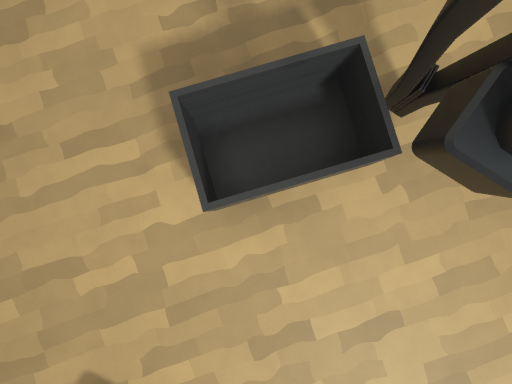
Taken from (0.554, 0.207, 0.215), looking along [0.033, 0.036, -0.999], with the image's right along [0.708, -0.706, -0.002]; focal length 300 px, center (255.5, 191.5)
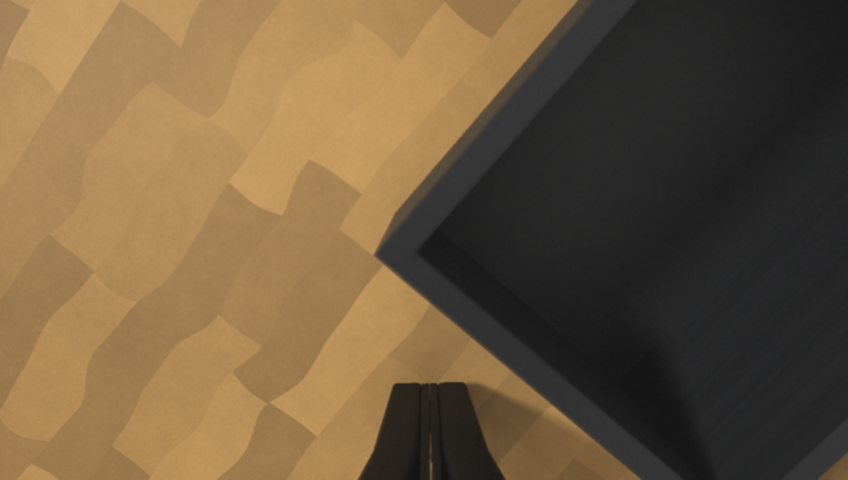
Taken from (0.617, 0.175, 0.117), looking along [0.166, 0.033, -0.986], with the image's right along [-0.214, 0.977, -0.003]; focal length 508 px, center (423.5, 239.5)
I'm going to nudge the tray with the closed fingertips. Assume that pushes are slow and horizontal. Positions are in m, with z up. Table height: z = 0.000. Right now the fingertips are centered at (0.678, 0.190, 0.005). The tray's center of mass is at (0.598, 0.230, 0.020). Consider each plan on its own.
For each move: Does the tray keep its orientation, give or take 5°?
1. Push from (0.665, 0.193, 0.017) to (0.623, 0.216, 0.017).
Yes.
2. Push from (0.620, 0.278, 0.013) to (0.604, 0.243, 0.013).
Yes.
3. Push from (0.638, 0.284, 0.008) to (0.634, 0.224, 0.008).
No.
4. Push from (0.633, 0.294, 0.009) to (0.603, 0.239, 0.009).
Yes.
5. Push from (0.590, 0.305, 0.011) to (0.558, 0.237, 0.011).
No.
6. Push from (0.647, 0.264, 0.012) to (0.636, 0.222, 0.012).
No.
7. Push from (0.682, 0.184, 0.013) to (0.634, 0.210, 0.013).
Yes.
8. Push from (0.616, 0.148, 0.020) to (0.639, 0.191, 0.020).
No.
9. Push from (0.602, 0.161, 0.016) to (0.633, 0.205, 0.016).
No.
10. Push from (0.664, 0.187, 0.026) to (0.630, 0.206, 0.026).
Yes.
